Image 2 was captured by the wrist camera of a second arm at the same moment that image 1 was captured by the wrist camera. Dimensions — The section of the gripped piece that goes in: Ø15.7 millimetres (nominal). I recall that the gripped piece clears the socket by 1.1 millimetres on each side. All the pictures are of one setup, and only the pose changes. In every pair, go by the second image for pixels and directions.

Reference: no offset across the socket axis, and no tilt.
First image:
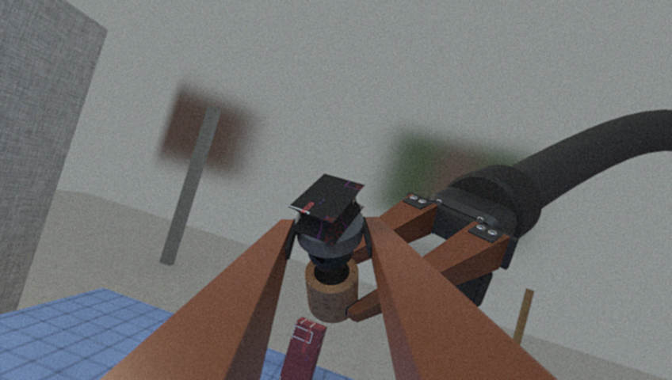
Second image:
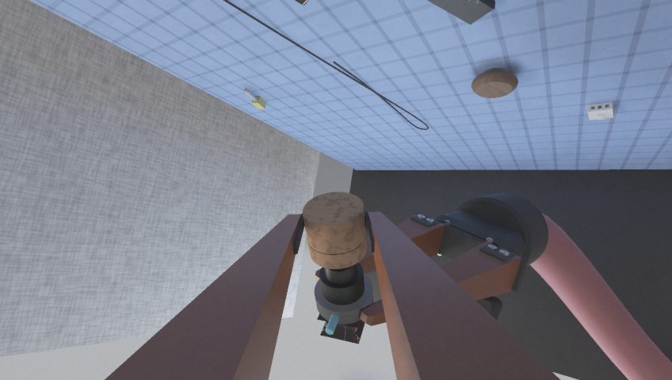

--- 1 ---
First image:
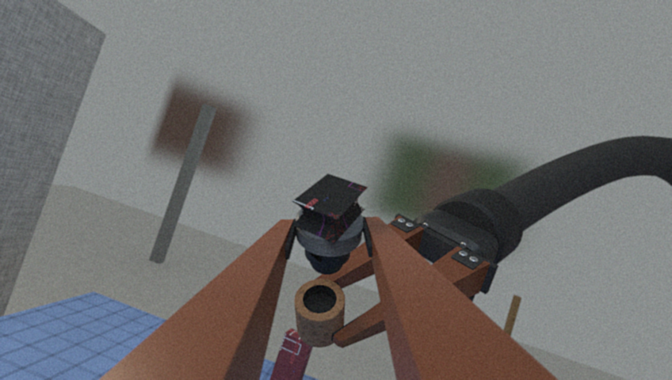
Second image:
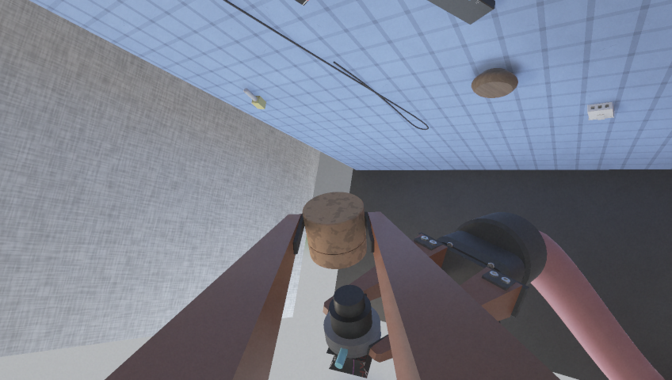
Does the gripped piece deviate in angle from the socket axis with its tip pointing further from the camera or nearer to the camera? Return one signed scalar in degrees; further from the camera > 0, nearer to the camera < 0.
4
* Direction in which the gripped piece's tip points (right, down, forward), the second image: [-0.11, -0.91, -0.41]
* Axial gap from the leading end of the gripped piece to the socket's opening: 27 mm

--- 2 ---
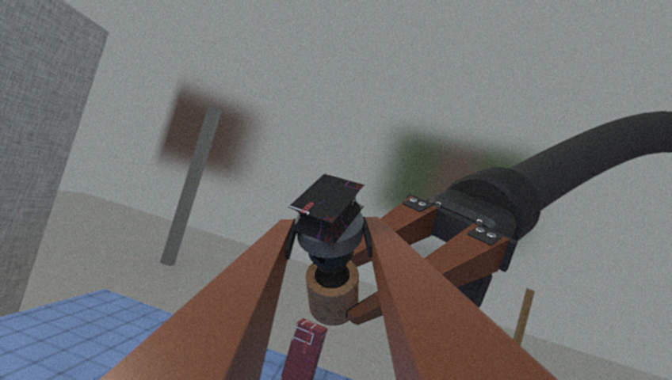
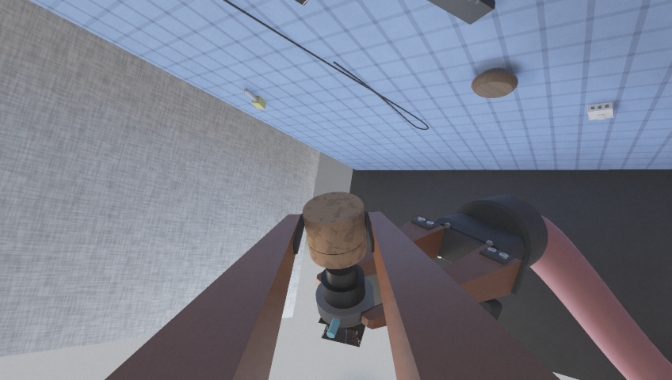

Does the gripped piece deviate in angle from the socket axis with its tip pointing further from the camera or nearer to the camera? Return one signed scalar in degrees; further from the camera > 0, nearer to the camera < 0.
0
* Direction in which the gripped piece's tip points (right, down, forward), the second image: [-0.10, -0.87, -0.49]
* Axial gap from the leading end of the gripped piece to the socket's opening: 9 mm
